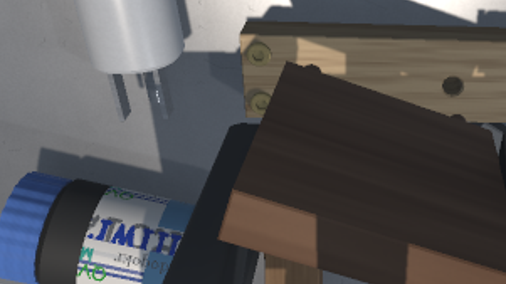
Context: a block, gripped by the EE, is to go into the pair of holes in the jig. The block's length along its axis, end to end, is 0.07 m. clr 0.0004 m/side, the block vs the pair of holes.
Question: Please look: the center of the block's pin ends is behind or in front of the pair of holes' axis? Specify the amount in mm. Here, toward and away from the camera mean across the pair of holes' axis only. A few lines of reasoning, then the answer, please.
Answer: Tip at (385, 98), pair of holes at (386, 84)
Gap along the axis ≈ 27.2 mm
Pushed straight in, it lands at (384, 60)
Its miss has a component of 24.1 px toward the viewer
Scale that way ≈ 3.14 px/mm
Offset = 24.1 / 3.14 = 7.7 mm
=> in front, 7.7 mm
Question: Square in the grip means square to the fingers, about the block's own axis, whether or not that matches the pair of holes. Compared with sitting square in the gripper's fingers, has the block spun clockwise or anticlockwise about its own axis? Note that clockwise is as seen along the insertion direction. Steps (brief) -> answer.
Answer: Across its tip, its midline runs from (302, 69) to (465, 125)
Square in the fingers, that would run from (298, 94) to (471, 101)
So it's rolled about 18° clockwise
=> clockwise
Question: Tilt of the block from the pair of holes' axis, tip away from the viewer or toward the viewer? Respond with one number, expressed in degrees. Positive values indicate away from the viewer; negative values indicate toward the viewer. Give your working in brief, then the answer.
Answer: Tip at (385, 98)
50 mm back along its center line: (379, 200)
If it were straight, that would be at (388, 201)
The difference has a component of 0.9 px toward the viewer
At about 4.3 px/mm, that's 0.9 / 4.3 = 0.2 mm
Its rear end leans asin(0.2 / 50) = 0° that way
=> 0
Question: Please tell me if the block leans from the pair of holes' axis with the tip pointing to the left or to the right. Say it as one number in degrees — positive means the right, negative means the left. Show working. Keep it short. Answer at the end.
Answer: Tip at (385, 98)
50 mm back along its center line: (379, 200)
If it were straight, that would be at (388, 201)
The difference has a component of 9.1 px to the left
At about 5.09 px/mm, that's 9.1 / 5.09 = 1.8 mm
Its rear end leans asin(1.8 / 50) = 2° that way, so its tip points to the right
=> 2
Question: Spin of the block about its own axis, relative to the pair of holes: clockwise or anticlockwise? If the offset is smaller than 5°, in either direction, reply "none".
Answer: clockwise
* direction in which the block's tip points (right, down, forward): [0.00, -0.47, 0.88]
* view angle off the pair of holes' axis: 23°
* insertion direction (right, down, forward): [-0.04, -0.47, 0.88]
